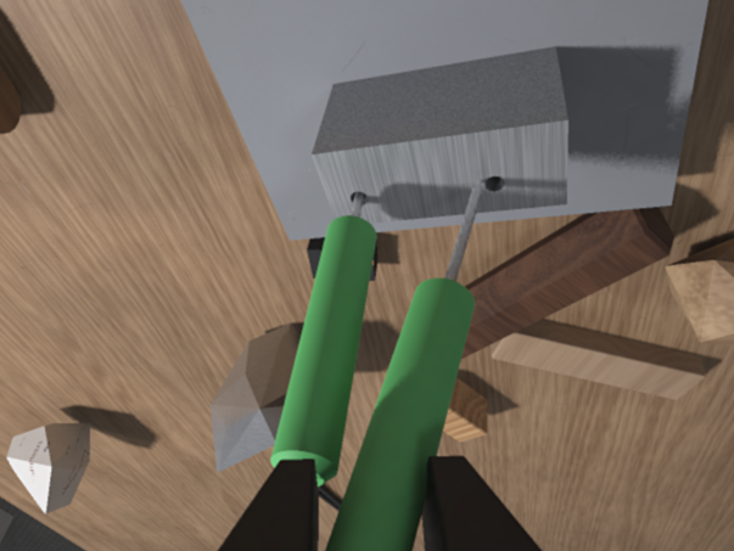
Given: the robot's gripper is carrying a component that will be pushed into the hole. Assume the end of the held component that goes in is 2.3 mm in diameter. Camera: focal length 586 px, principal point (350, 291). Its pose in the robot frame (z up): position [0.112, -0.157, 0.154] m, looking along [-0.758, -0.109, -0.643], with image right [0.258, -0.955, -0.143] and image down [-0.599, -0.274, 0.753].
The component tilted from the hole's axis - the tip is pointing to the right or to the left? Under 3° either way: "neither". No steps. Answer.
Right
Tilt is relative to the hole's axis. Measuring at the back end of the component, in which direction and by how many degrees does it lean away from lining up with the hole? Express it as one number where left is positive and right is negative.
+10°
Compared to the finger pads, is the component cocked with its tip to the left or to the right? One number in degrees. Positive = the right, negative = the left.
20
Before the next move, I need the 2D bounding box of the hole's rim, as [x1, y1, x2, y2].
[484, 176, 504, 191]
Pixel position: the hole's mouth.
(494, 183)
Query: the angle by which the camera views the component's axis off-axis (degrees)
38°
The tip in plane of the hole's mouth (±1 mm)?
Yes
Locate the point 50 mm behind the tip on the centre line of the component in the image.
(426, 358)
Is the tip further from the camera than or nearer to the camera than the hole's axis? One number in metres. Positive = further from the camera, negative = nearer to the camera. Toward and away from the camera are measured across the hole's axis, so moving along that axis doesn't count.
-0.0010
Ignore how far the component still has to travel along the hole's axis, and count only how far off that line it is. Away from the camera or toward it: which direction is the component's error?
Toward the camera.
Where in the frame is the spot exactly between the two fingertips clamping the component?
(370, 475)
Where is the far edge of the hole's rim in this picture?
(494, 191)
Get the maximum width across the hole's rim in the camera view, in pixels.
20 px
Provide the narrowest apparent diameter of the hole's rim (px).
15 px
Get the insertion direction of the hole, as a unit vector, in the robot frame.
[0.00, 0.00, -1.00]
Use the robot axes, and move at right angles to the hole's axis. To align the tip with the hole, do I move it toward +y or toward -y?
-y
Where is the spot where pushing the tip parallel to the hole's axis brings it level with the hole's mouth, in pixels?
(480, 180)
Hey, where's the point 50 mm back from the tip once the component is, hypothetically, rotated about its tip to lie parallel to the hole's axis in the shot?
(479, 369)
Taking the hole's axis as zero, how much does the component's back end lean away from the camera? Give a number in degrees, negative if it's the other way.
-2
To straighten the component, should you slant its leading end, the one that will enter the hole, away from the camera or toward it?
toward
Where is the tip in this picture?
(480, 181)
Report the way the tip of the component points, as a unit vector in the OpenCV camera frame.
[0.32, -0.72, 0.62]
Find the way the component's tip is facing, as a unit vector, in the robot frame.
[0.04, -0.17, -0.98]
